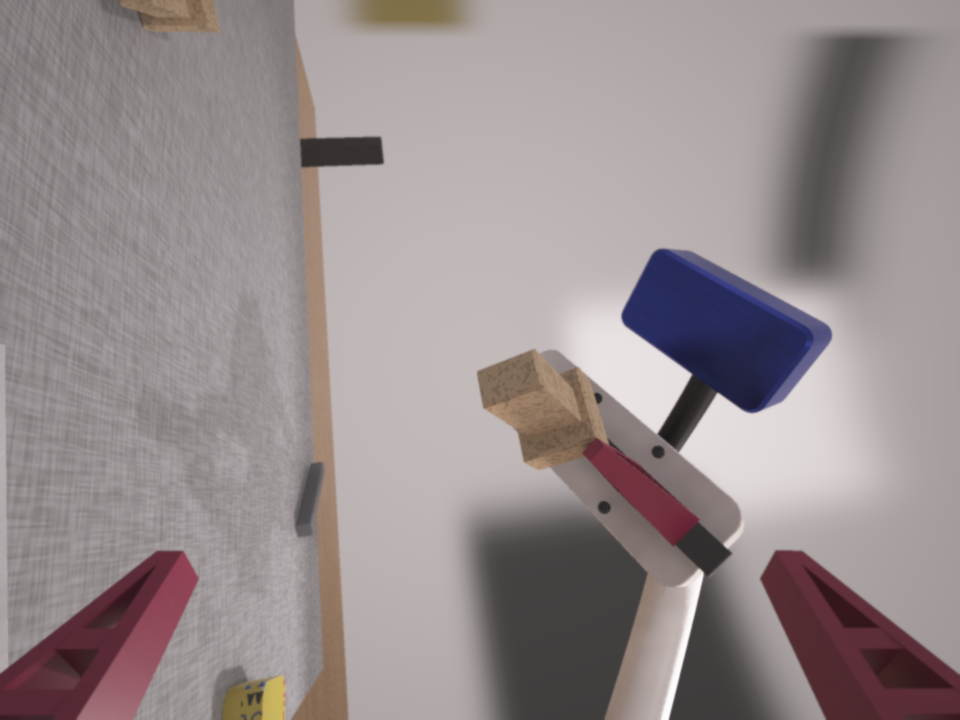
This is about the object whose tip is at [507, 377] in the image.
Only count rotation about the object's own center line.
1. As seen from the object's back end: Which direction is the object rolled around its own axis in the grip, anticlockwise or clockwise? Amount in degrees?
Anticlockwise, 29.7°

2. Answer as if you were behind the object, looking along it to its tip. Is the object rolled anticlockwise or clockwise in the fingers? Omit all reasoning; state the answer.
Anticlockwise
